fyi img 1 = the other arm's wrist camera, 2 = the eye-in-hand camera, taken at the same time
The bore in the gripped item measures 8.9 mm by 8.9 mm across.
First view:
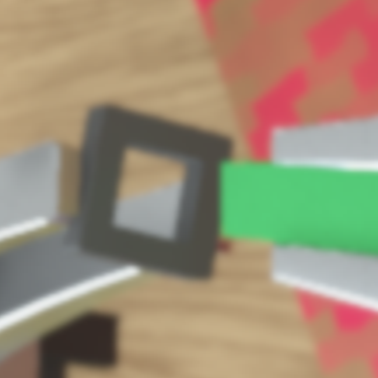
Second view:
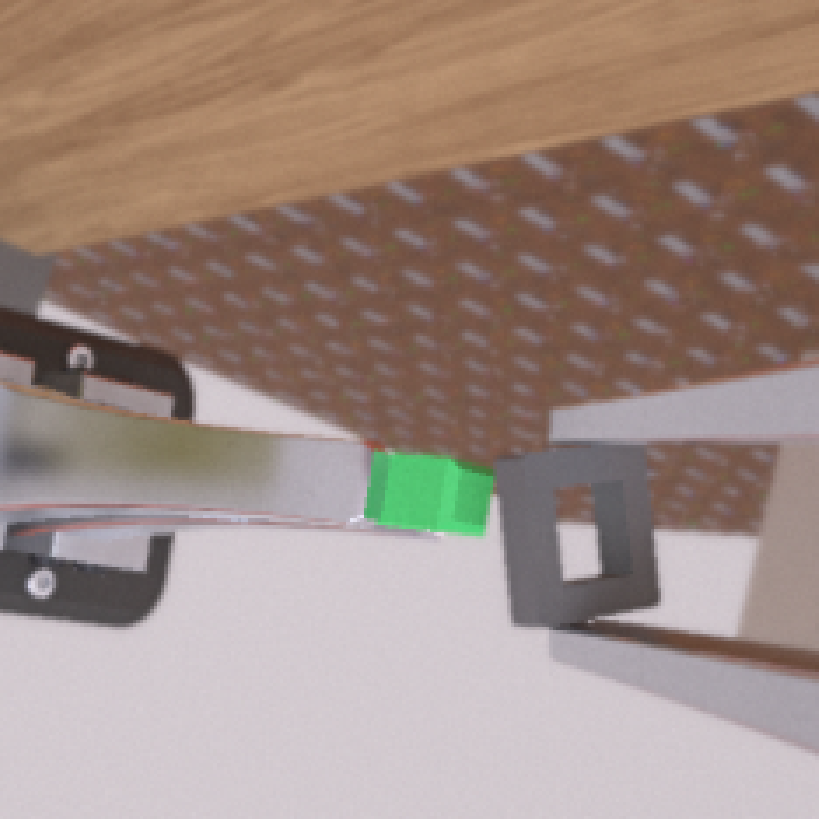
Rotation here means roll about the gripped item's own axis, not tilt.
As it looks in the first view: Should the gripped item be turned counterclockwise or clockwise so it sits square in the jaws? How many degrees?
4° counterclockwise

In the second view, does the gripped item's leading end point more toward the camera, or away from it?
away
